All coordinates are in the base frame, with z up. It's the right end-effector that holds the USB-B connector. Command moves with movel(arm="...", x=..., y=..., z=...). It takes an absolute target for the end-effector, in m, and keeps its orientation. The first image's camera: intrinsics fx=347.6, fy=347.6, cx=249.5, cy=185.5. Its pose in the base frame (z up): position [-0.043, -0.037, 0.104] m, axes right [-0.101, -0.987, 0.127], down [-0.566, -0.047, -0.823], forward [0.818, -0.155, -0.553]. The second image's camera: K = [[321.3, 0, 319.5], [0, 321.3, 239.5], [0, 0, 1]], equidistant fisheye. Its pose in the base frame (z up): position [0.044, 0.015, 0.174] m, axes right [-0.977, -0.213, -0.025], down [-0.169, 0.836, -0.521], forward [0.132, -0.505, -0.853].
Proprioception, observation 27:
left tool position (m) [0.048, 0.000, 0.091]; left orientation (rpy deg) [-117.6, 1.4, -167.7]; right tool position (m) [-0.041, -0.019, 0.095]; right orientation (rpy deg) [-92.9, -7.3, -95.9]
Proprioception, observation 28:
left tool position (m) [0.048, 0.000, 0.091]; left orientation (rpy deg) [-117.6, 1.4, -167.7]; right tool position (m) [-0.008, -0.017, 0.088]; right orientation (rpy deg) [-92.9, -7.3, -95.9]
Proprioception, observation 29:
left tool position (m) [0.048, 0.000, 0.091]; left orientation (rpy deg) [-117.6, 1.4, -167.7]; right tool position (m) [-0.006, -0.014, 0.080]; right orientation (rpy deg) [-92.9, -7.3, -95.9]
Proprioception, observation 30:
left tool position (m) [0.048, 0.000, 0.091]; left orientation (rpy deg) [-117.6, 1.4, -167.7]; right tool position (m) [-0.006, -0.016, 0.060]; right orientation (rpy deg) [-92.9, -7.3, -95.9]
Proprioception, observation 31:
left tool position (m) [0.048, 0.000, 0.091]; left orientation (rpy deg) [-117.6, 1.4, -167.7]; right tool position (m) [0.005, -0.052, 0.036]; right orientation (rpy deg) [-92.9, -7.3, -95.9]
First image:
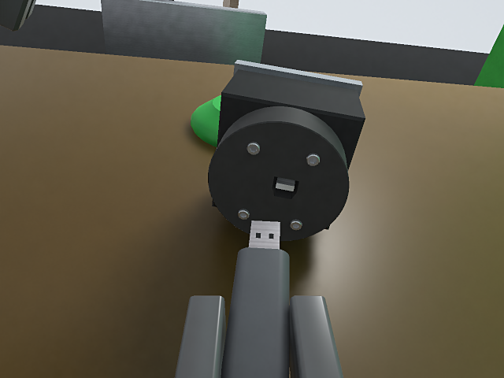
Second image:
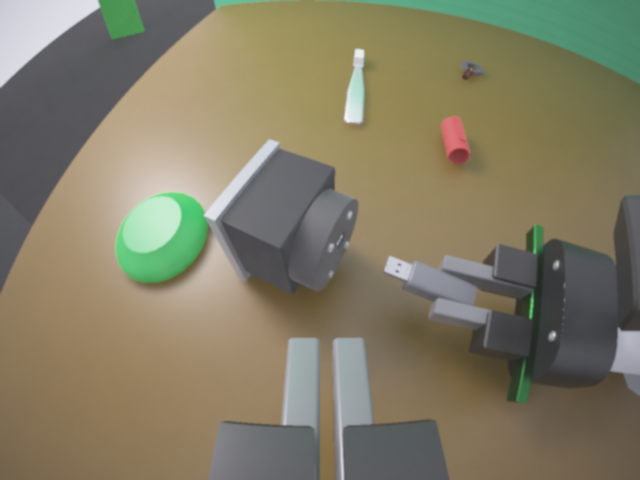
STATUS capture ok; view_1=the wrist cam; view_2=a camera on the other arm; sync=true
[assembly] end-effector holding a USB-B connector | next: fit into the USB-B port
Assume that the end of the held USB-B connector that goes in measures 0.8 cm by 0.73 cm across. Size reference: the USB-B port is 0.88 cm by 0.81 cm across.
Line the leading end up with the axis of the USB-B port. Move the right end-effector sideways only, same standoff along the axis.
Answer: movel(arm="right", x=0.004, y=-0.056, z=0.035)
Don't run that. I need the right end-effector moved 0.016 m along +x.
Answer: movel(arm="right", x=0.021, y=-0.052, z=0.036)
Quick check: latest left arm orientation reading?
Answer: [-117.6, 1.4, -167.7]
